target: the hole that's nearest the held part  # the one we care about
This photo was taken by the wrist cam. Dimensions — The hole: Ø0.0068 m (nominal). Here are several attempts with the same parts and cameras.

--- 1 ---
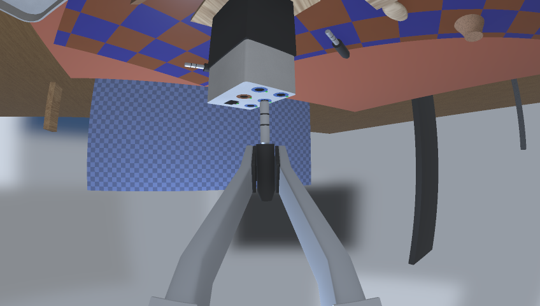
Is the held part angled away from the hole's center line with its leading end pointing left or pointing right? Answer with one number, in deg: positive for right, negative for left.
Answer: -1.1
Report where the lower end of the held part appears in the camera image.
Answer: [264, 101]
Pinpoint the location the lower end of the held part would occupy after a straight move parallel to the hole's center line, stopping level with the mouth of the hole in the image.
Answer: [264, 89]

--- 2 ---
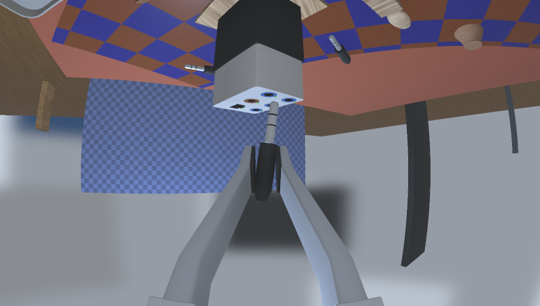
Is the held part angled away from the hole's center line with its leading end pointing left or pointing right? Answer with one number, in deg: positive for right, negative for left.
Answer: 7.7
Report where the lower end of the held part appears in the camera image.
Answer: [274, 102]
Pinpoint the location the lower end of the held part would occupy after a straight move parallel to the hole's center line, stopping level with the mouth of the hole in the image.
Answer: [274, 95]

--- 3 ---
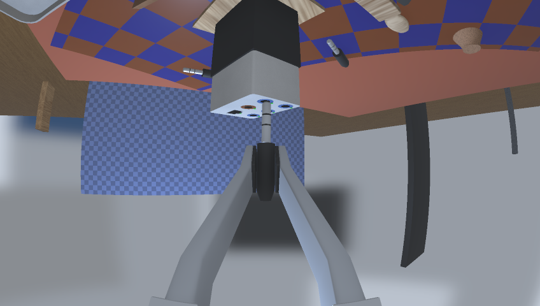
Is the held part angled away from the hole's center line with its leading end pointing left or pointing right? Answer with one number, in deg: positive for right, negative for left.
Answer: 0.6
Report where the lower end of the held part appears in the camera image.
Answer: [266, 102]
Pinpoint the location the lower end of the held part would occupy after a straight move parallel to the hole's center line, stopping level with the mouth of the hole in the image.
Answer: [266, 102]

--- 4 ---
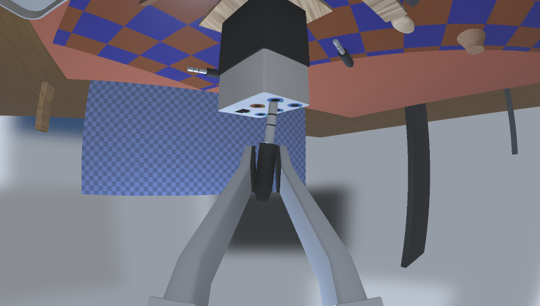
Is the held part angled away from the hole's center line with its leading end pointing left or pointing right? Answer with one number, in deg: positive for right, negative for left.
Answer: 6.8
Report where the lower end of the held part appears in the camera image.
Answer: [273, 102]
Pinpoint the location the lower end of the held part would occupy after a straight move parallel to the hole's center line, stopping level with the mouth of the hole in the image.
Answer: [273, 100]

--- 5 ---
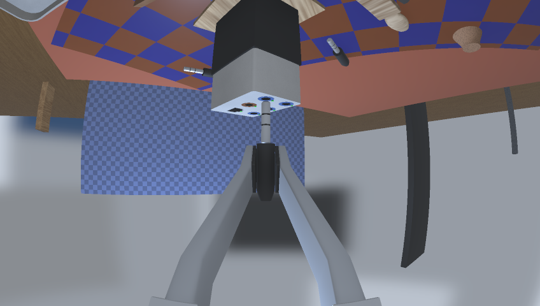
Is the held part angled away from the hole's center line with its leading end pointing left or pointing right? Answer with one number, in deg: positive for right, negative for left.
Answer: 0.0
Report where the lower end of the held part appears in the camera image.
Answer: [265, 101]
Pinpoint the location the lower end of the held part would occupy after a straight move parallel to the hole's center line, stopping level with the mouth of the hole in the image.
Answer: [265, 98]
